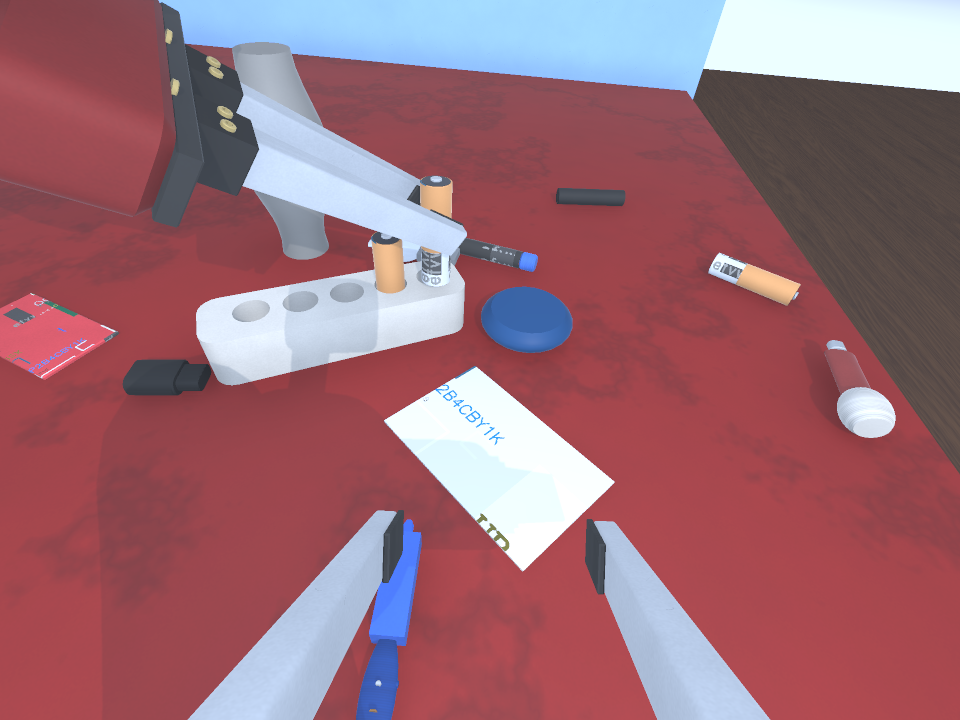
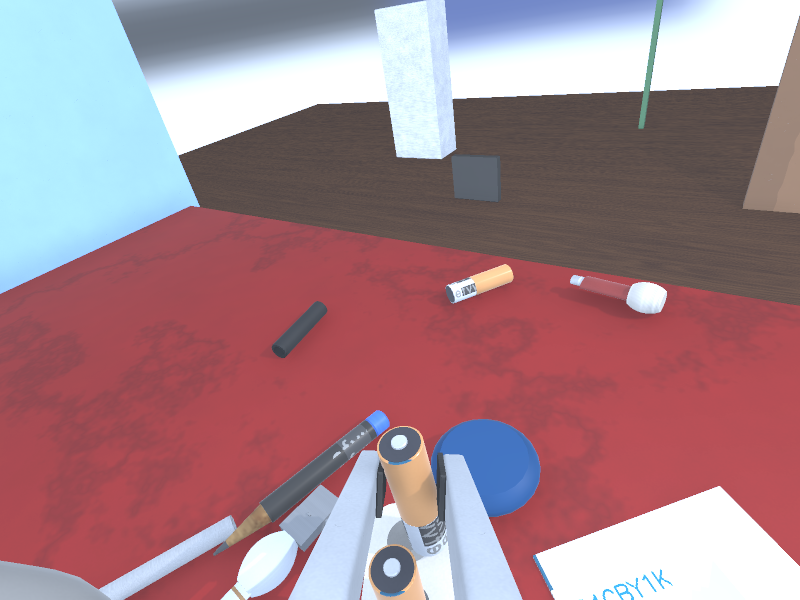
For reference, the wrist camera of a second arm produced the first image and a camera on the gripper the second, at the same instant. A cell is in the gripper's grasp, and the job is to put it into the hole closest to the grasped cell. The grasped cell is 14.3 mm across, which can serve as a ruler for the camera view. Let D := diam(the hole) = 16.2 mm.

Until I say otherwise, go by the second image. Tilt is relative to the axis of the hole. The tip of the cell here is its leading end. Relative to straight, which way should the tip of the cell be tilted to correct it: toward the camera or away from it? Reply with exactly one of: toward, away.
away
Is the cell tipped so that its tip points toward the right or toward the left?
Its tip points toward the right.
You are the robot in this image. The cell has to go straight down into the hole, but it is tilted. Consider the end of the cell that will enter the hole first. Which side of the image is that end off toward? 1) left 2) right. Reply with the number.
2
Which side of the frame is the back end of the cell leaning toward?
Left
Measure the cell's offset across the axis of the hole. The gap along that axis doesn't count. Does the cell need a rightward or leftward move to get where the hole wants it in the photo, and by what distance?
Leftward, 7.3 mm
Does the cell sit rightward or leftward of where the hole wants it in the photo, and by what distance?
Rightward, 7.3 mm
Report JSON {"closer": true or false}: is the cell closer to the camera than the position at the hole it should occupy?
{"closer": true}
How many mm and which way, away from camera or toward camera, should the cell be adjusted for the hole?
2.6 mm away from the camera.
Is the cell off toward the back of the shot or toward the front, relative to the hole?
Toward the front
